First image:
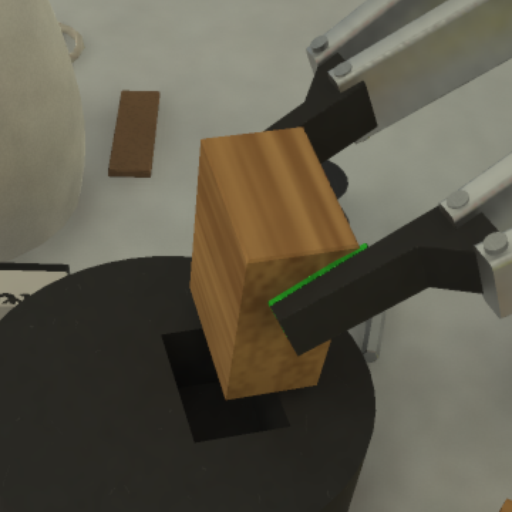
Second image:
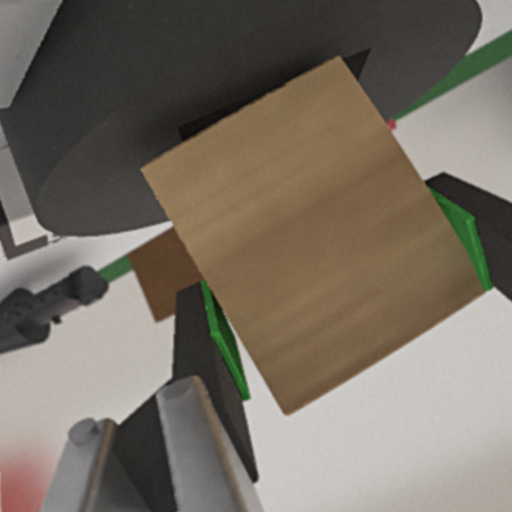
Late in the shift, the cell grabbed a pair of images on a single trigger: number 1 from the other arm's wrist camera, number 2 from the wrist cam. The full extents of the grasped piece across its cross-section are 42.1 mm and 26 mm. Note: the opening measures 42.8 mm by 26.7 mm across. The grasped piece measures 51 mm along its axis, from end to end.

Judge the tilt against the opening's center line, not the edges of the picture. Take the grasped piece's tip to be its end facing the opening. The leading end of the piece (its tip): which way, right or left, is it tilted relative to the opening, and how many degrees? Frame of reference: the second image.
Left, 7°
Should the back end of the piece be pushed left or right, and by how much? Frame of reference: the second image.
Left, 7°
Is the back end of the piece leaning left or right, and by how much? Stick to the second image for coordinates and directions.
Right, 7°
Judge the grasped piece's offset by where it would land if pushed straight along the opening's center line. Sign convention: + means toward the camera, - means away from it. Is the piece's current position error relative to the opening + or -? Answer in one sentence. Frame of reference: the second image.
The error is +.
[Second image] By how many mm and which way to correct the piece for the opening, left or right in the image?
8.2 mm right
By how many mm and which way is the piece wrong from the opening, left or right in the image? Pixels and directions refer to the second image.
8.2 mm left
